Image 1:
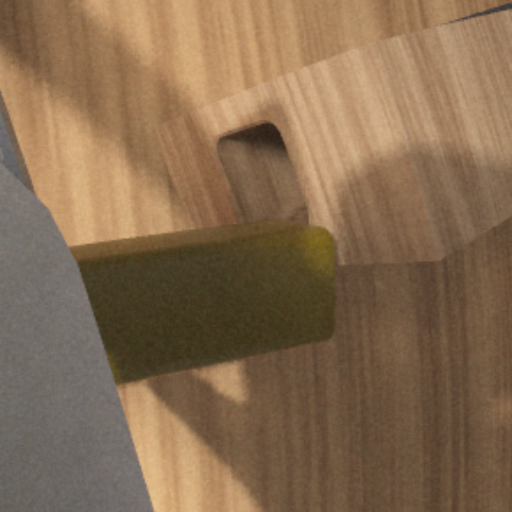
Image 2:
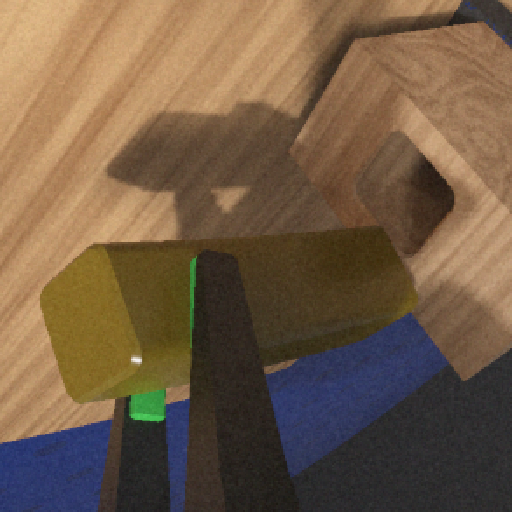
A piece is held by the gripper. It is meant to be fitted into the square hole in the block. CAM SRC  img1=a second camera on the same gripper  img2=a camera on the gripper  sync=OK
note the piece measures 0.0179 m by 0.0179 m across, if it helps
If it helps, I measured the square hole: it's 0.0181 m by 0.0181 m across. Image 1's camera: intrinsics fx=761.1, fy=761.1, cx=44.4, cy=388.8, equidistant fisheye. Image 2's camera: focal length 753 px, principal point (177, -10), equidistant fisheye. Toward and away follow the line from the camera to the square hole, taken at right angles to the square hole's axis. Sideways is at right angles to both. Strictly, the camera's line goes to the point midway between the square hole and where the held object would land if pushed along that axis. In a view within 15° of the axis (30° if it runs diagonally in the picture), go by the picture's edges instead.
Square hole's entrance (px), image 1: (258, 181)
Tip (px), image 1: (302, 277)
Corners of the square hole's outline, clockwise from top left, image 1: (210, 140), (273, 120), (310, 227), (244, 235)
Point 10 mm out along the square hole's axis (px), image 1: (214, 199)
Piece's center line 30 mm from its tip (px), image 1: (136, 305)
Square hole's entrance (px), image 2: (400, 194)
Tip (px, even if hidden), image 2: (368, 284)
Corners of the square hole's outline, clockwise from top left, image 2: (394, 125), (458, 199), (405, 261), (349, 190)
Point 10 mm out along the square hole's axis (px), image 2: (364, 208)
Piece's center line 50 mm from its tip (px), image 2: (160, 317)
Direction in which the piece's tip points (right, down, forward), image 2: [0.75, 0.18, 0.63]
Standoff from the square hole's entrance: 0.0040 m
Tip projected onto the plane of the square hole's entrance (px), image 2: (382, 277)
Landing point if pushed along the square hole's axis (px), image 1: (319, 268)

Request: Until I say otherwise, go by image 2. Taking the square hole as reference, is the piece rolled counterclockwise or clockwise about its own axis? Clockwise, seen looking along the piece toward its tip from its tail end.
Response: Clockwise

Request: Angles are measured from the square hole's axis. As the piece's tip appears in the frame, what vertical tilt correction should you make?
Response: Tip tilted up

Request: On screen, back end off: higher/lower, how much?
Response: Higher, 8.4°

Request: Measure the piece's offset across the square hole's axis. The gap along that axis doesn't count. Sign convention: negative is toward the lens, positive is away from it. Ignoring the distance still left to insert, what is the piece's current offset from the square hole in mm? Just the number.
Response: 12.2

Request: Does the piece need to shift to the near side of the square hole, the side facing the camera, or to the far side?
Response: near

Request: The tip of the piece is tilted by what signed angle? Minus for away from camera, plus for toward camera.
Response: -11.7°

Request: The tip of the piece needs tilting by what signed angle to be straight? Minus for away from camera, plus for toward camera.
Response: +11.7°

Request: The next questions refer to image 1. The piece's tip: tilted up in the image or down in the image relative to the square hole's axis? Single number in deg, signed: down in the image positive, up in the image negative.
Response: 14.3

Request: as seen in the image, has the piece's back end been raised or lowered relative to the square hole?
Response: it's been raised.
